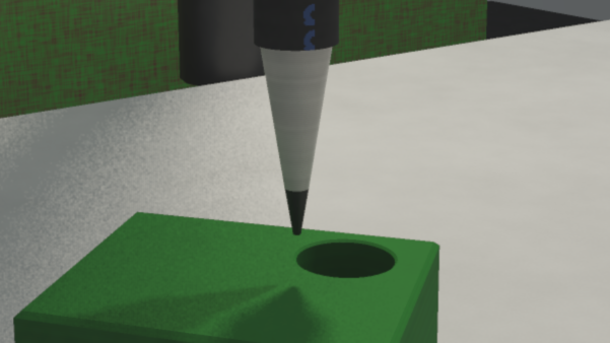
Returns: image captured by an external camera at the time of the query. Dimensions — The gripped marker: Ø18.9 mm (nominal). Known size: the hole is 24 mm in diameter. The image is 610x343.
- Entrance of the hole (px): (345, 257)
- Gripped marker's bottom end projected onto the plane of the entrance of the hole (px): (297, 280)
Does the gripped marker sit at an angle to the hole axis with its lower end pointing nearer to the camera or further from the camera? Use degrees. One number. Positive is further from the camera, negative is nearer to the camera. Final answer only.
0
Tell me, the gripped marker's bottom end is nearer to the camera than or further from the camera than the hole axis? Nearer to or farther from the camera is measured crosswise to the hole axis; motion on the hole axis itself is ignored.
Nearer
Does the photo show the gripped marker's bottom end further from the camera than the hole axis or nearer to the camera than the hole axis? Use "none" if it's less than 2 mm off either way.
Nearer
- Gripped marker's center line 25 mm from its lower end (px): (296, 129)
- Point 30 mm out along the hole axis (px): (346, 139)
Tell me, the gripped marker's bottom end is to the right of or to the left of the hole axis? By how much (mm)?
11 mm left
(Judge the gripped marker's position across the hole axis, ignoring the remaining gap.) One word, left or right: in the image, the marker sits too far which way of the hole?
left
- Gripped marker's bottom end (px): (296, 233)
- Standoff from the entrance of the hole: 11 mm
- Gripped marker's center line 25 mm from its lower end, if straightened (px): (296, 129)
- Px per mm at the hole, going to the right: 4.1
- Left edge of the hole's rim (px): (296, 257)
